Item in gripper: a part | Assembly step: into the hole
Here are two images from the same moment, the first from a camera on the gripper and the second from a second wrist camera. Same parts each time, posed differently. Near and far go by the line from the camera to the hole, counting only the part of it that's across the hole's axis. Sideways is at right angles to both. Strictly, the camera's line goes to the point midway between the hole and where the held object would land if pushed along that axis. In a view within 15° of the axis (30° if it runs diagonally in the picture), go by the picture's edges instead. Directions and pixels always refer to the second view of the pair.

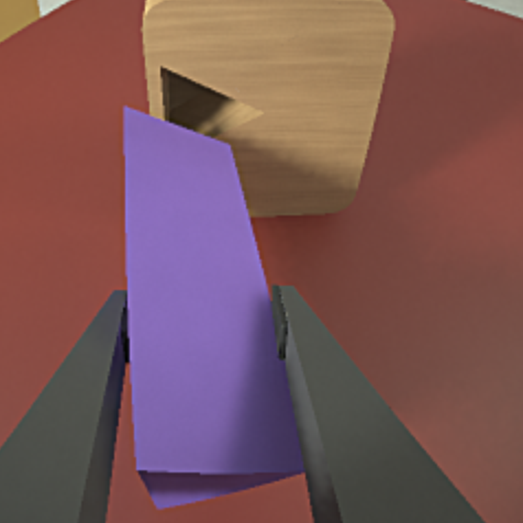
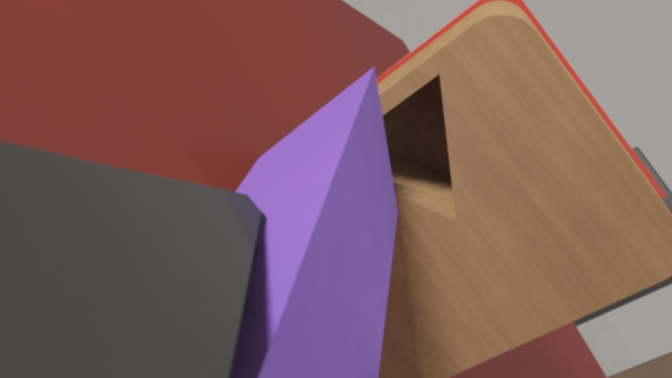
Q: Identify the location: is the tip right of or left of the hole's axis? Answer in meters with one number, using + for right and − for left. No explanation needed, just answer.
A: -0.016
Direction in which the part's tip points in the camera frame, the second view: [0.19, -0.40, 0.89]

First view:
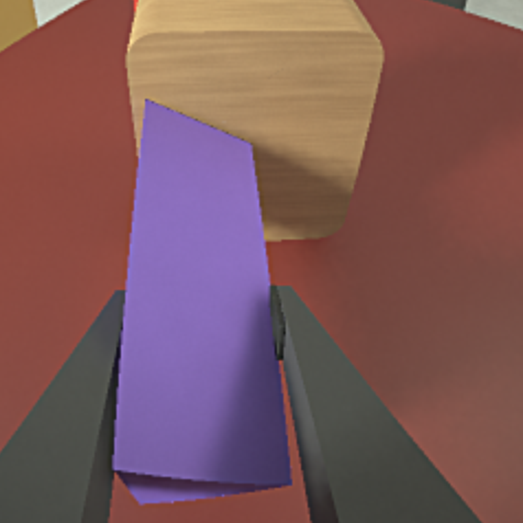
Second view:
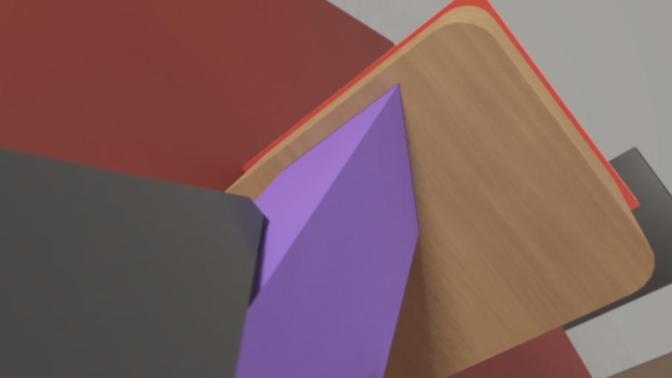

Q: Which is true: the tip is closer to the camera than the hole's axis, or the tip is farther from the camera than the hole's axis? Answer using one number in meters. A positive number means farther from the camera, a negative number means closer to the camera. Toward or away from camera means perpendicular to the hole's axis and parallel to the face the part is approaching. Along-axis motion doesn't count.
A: 0.000

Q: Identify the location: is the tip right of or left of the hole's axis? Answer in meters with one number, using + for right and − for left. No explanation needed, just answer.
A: 0.000
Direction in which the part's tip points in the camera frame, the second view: [0.28, -0.34, 0.90]

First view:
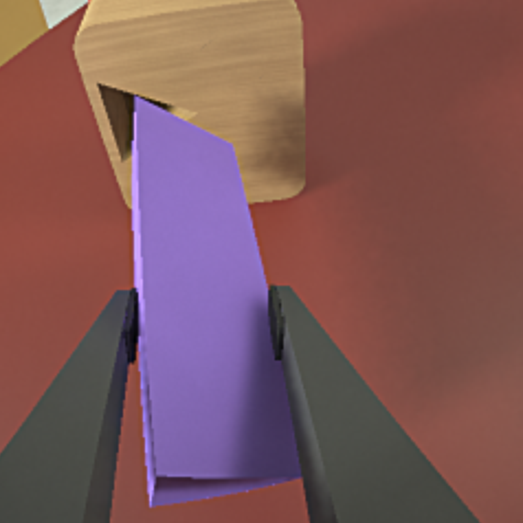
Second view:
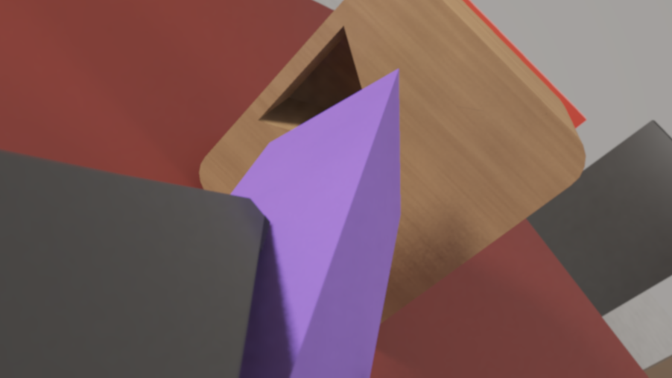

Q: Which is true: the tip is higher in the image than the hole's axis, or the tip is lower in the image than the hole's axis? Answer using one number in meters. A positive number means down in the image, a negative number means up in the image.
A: 0.005

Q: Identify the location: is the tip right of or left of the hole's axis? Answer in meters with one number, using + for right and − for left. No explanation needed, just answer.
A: 0.015
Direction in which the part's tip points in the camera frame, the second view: [0.23, -0.43, 0.87]
